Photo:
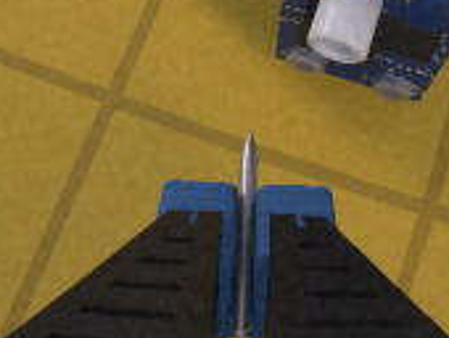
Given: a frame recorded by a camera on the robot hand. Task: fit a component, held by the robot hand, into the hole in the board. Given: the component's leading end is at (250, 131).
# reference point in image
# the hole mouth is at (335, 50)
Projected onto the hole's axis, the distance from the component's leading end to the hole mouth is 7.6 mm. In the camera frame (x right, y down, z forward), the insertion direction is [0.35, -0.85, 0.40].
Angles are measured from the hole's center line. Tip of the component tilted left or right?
Left

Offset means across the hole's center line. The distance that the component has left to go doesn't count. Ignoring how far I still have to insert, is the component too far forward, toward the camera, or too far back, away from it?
It's too far back.

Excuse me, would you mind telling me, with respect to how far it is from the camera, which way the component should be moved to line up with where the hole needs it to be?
Nearer the camera

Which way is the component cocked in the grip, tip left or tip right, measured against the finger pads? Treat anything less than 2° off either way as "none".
none

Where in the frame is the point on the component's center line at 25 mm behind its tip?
(241, 304)

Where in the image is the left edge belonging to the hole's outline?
(320, 45)

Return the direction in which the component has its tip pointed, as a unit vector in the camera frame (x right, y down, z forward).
[0.06, -0.89, 0.44]

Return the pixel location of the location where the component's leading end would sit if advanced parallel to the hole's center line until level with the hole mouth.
(267, 84)

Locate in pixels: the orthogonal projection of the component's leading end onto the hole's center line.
(317, 106)

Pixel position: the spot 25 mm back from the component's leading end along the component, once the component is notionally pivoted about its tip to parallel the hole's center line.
(189, 294)
